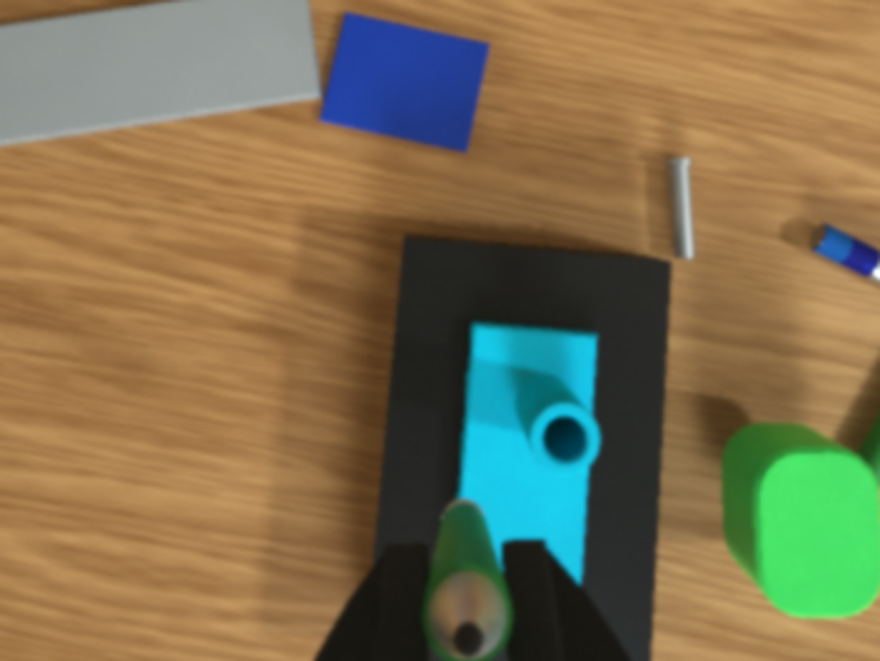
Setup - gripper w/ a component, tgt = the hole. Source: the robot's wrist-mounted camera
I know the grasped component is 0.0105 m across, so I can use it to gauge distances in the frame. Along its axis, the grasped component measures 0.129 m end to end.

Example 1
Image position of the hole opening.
(564, 438)
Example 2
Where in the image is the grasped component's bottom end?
(463, 523)
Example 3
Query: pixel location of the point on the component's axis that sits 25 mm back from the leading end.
(464, 534)
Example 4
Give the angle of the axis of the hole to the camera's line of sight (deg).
17.3
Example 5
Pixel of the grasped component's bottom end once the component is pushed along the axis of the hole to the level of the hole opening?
(461, 508)
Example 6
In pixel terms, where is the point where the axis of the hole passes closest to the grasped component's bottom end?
(571, 450)
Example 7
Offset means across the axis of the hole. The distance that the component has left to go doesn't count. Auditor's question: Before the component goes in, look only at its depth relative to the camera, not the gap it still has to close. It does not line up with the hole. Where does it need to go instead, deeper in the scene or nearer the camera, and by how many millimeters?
Nearer the camera, 7 mm
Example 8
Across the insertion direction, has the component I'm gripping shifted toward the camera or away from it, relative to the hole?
It has shifted away from the camera.
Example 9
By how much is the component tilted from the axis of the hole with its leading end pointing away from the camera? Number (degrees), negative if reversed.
14.6
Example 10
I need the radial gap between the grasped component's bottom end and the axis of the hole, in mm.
31
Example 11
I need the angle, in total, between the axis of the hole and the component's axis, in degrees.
14.8
